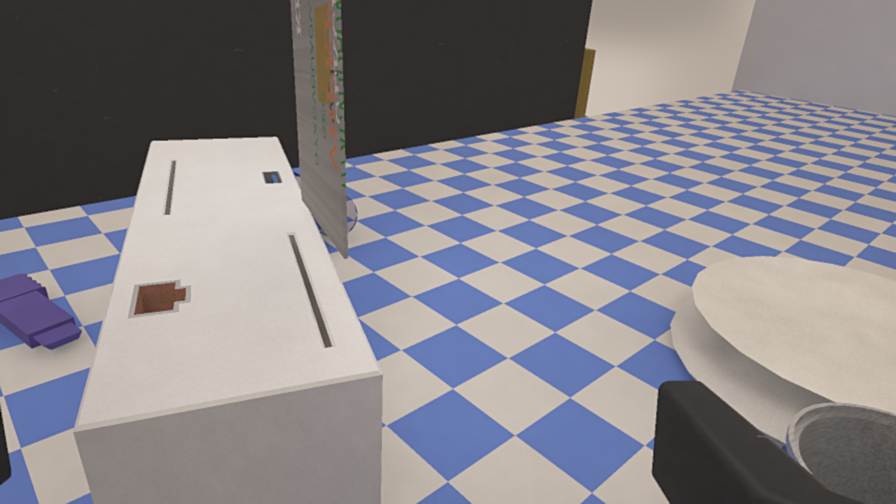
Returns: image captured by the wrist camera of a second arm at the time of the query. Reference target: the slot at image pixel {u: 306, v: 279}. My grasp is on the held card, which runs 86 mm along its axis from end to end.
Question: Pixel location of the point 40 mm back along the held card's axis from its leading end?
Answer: (313, 49)
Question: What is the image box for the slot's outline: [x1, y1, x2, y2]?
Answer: [288, 234, 331, 343]
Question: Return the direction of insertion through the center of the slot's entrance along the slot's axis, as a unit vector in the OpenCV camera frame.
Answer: [-0.06, 0.90, 0.43]
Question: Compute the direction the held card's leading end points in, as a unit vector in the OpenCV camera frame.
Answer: [-0.03, 0.95, 0.31]
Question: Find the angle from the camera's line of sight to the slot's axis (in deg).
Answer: 61.7°
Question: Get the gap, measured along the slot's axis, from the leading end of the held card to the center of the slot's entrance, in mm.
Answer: 9.0 mm
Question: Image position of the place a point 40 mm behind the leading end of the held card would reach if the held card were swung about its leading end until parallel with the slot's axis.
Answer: (314, 50)
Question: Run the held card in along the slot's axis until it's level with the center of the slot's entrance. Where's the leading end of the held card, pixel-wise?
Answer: (322, 258)
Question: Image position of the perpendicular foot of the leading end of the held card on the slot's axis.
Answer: (304, 244)
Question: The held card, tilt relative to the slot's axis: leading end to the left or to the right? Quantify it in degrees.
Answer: right, 0.2°
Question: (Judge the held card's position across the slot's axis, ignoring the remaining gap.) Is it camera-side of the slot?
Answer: No.
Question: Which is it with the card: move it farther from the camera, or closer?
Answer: Move it closer to the camera, 10.8 mm.
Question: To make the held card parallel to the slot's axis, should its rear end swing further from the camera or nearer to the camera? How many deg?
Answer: nearer, 7.7°
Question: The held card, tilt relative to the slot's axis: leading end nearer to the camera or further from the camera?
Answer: nearer
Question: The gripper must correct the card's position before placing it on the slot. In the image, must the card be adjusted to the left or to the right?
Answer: To the left
